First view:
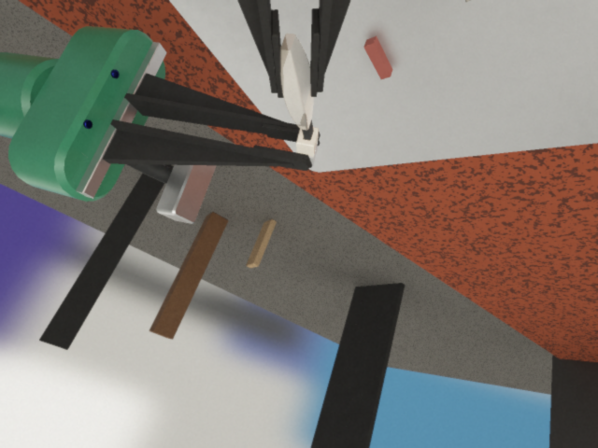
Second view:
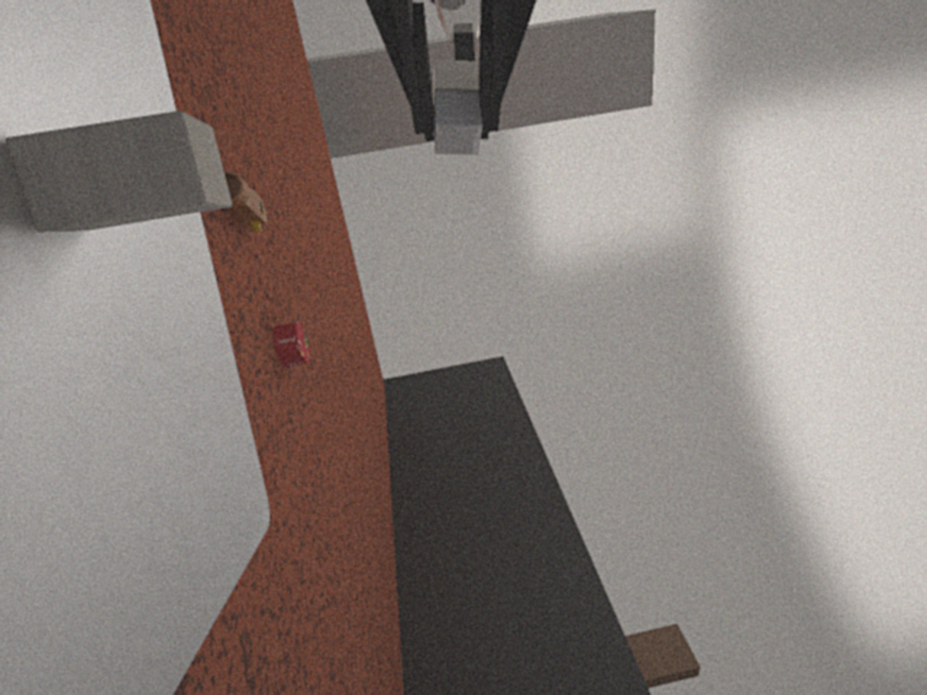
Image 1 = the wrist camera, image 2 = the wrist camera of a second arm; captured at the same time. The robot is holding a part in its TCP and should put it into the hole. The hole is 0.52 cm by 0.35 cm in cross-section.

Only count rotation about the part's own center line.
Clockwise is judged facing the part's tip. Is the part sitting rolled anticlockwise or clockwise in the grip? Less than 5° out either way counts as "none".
Anticlockwise
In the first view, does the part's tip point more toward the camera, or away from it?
Away
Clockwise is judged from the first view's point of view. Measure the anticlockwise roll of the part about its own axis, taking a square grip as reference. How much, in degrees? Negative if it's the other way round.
-16.9
